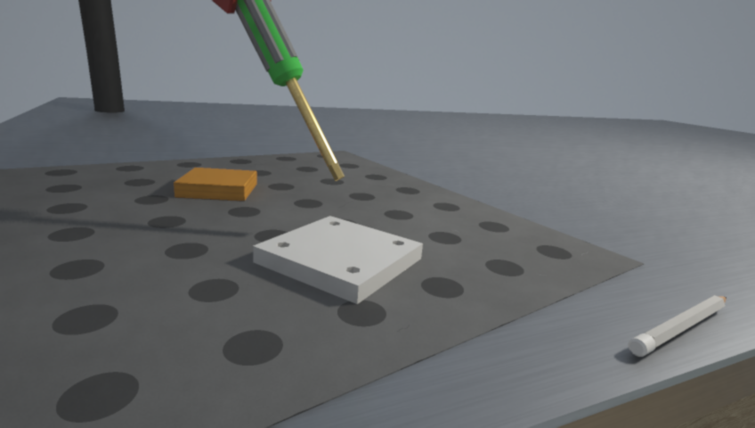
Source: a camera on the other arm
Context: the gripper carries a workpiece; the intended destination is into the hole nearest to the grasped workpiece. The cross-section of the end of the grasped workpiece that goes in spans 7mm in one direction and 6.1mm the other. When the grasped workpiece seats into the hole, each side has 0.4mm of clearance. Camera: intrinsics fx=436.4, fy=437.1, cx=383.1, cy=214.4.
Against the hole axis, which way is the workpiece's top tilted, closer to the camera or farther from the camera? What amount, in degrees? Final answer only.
Farther, 17 degrees

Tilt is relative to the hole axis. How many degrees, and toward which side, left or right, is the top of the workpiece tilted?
29 degrees, left

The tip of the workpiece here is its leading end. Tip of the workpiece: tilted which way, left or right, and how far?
29° to the right
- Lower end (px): (339, 179)

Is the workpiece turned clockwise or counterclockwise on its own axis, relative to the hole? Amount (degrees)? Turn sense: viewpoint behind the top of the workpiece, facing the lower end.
Can't tell exactly from this view: probably between 35 degrees clockwise and 7 degrees counterclockwise. I'd look again from closer, or from another side.

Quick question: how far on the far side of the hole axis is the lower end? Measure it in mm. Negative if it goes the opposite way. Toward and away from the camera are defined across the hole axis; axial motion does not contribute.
3.0
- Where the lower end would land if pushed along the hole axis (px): (337, 221)
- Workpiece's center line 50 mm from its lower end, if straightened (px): (344, 96)
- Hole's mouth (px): (334, 223)
